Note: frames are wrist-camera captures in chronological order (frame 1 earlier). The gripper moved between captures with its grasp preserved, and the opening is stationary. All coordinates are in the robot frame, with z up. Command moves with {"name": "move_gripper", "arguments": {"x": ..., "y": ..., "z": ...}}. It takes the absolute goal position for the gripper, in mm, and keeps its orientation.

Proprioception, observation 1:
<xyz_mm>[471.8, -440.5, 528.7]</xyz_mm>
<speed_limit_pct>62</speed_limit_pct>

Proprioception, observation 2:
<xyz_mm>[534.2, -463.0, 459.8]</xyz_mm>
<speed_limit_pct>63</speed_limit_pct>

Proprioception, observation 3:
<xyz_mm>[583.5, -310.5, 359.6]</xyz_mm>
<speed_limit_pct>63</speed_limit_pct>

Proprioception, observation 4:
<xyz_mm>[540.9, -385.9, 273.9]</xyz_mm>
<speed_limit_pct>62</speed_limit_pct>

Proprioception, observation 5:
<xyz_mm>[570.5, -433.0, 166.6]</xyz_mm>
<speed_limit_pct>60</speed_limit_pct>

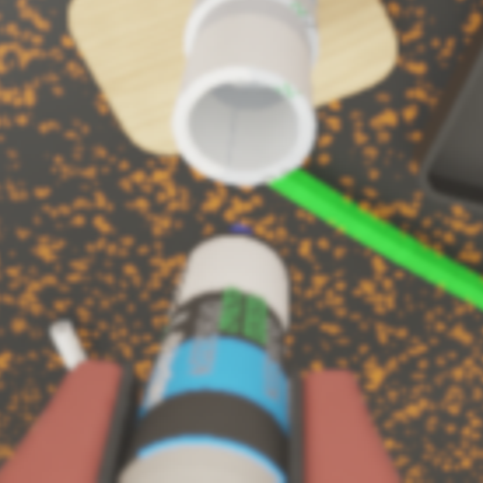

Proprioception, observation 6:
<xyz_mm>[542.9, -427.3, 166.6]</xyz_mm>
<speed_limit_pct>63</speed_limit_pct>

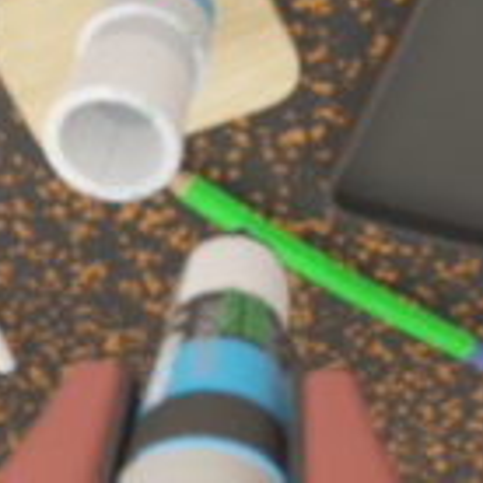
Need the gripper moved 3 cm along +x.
{"name": "move_gripper", "arguments": {"x": 572.9, "y": -427.3, "z": 166.6}}

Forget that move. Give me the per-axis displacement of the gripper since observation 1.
[71.1, 13.2, -362.1]

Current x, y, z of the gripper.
[542.9, -427.3, 166.6]
